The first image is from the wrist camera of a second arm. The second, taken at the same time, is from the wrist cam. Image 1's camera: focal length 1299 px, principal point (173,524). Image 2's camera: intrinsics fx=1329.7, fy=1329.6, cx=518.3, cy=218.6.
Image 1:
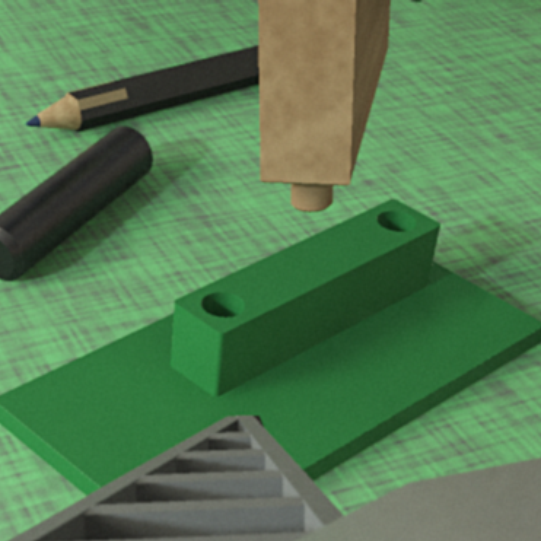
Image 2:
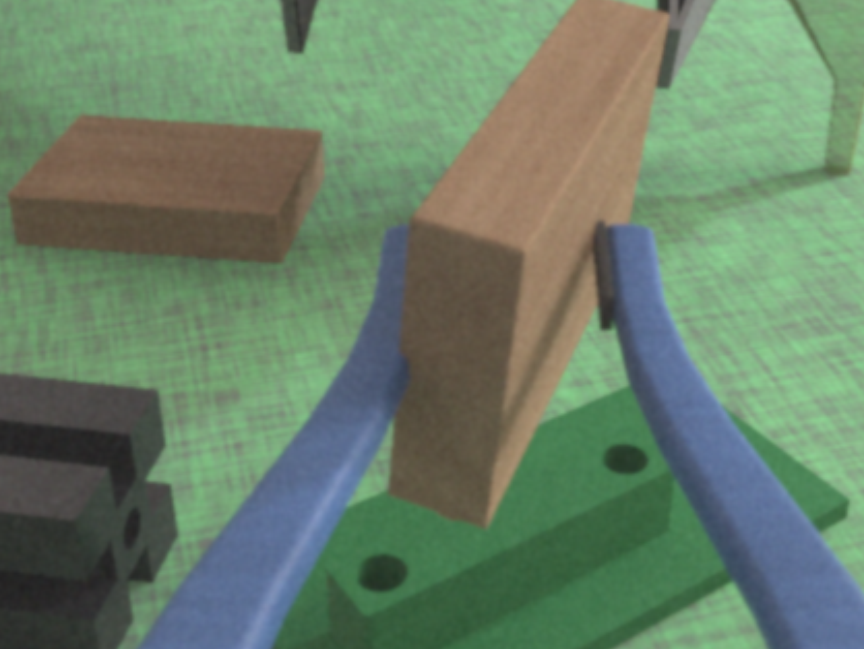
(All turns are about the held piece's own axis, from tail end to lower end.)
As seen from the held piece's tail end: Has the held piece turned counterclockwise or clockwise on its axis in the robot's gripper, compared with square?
Clockwise

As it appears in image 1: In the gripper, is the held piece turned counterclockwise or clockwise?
Clockwise

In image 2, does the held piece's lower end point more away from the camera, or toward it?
Away
